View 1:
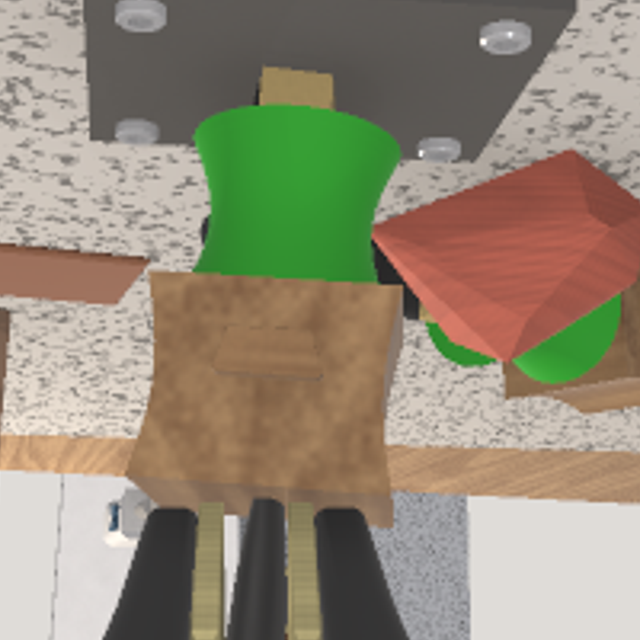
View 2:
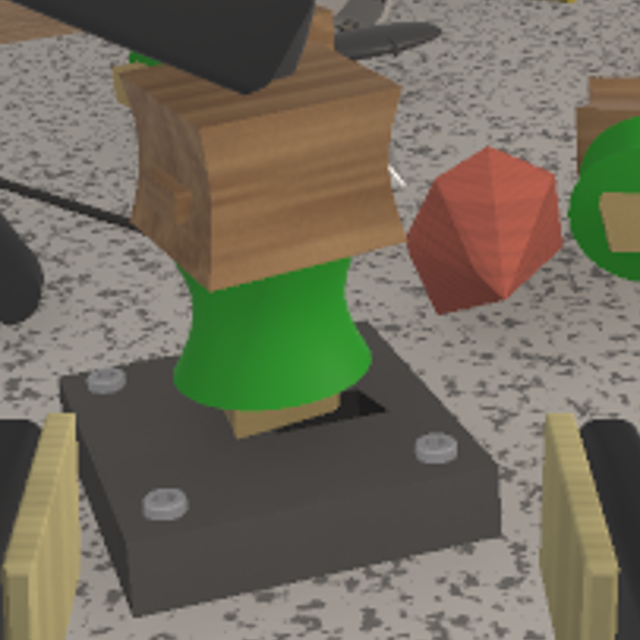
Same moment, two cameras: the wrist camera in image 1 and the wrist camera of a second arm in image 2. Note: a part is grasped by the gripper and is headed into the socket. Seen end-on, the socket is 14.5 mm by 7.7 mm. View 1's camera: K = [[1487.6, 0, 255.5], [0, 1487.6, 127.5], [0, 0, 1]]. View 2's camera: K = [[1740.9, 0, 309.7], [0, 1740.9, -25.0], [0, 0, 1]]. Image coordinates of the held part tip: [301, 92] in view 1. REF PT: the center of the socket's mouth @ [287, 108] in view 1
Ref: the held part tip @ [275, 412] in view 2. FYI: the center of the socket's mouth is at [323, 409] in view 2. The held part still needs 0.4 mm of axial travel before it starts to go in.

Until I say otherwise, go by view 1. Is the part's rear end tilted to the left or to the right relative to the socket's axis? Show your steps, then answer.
Tip at [301, 92]
50 mm back along its center line: [261, 578]
If it were straight, that would be at [292, 580]
The difference has a component of 30.6 px to the left
At about 10.53 px/mm, that's 30.6 / 10.53 = 2.9 mm
Its rear end leans asin(2.9 / 50) = 3° that way, so its tip points to the right
So: left

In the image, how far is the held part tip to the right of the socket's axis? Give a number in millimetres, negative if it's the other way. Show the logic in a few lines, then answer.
Tip at [301, 92], socket at [287, 108]
Gap along the axis ≈ 0.4 mm
Pushed straight in, it lands at [301, 89]
Its miss has a component of 14.3 px to the right
Scale that way ≈ 9.19 px/mm
Offset = 14.3 / 9.19 = 1.6 mm
So: 1.6

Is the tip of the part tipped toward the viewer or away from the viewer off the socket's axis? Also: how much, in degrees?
0°

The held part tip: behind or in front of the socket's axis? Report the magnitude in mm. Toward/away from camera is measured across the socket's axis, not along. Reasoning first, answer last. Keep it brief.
View 1: tip at [301, 92], socket at [287, 108]
View 2: tip at [275, 412], socket at [323, 409]
Let g be the gap along the axis, d the offset away from view 1's camera, and s the offset to the right in view 1
s ≈ 1.6 mm
In view 1 it looks -1.8 mm out along the axis: 0.93 g + 0.37 d = -1.8
In view 2 it looks -6.0 mm across the axis (right is positive): 0.93 d - 0.37 s = -6.0
Solving: g = 0.4 mm, d = -5.8 mm
So: 5.8 mm in front

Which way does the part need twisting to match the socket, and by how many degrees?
Clockwise, 10°

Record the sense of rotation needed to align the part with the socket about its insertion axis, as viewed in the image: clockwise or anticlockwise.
clockwise
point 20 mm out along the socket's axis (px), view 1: [283, 284]
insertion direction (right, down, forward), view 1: [0.03, -0.93, 0.35]
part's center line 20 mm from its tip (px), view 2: [267, 262]
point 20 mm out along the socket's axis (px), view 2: [313, 256]
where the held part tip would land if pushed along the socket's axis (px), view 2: [275, 415]
